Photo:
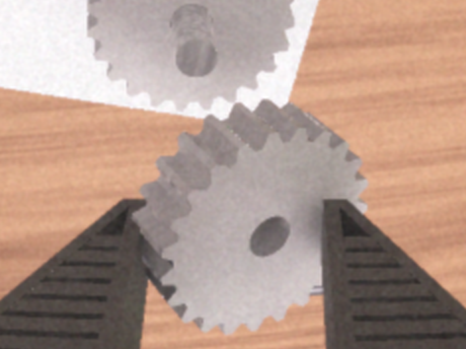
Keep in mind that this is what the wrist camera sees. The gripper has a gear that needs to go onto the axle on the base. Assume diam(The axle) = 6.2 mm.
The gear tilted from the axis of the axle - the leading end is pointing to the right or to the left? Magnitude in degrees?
24° left
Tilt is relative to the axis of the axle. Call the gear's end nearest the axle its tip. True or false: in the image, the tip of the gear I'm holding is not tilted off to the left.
False
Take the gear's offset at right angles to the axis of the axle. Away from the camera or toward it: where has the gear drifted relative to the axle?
Away from it
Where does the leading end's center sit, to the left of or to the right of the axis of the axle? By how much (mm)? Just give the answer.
2.2 mm right
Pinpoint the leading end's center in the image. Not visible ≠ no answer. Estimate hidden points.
(236, 203)
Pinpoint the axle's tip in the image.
(196, 58)
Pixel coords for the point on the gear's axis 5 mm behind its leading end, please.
(254, 221)
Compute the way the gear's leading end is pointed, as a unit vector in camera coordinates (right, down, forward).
[-0.53, -0.39, 0.75]
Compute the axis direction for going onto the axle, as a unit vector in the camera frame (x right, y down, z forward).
[-0.13, -0.47, 0.87]
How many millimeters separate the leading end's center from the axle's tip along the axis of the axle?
14.9 mm
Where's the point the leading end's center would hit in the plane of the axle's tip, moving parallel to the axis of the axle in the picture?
(225, 144)
